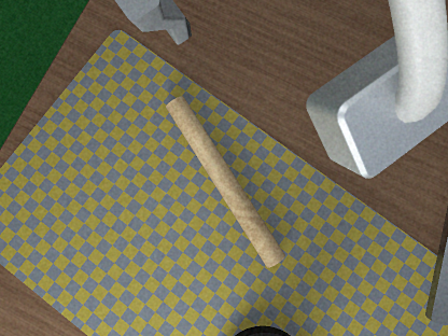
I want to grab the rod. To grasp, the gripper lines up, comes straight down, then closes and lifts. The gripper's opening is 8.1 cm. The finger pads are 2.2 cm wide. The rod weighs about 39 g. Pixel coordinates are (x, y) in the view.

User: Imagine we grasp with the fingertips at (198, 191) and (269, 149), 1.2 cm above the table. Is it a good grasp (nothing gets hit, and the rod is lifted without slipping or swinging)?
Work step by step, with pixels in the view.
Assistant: Way in: clear.
The fingers overlap it by 0.9 cm from their tips.
Width at the pads: 2.0 cm
Once gripped, the pads press on it about 10° from head-on.
Weight: about 39 g
Center of mass: (223, 179), 0.2 cm horizontally from the middle of where it's gripped
The pads can hold that.
Answer: Yes
